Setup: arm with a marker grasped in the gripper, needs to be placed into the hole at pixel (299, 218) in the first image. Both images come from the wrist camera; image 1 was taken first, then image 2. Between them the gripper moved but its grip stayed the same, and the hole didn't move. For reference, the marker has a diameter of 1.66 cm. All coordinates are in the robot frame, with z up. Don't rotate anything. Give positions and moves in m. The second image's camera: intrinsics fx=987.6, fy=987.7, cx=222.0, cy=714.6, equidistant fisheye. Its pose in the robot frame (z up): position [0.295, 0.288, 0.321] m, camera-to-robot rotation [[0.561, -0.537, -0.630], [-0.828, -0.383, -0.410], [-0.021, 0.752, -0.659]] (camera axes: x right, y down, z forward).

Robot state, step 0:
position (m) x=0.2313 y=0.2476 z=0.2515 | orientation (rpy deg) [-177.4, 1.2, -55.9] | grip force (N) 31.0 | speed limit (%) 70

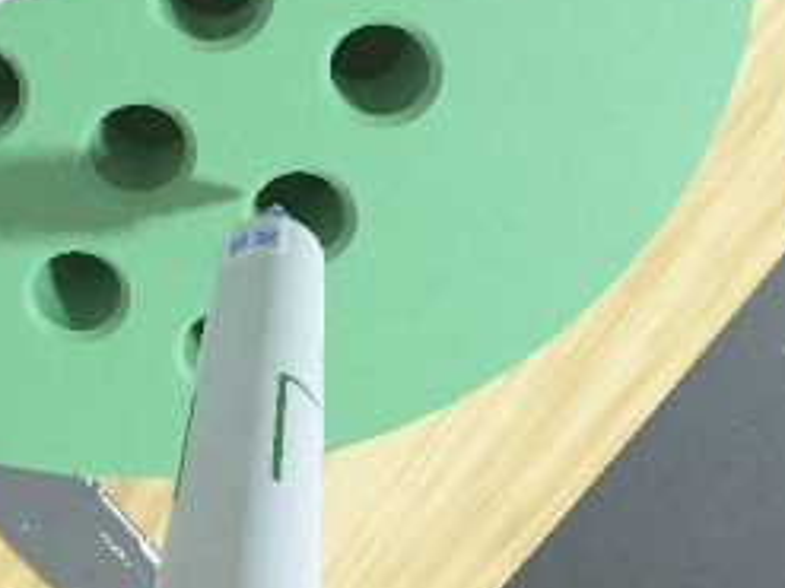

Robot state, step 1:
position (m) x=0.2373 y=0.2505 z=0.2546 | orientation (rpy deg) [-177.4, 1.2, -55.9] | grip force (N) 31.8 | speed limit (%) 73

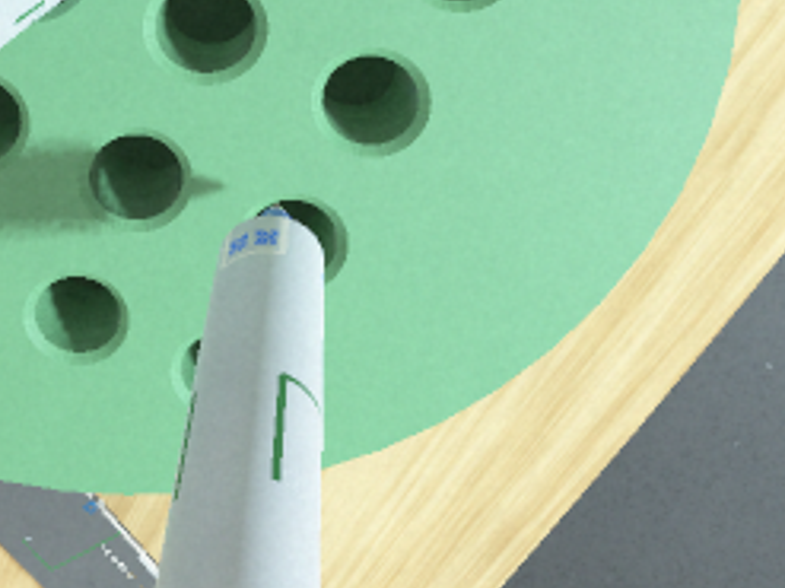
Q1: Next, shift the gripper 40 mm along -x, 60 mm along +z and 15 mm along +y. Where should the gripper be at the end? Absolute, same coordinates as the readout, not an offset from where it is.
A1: x=0.1973 y=0.2655 z=0.3146
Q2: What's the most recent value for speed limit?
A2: 73%
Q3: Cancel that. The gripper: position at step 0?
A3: x=0.2313 y=0.2476 z=0.2515
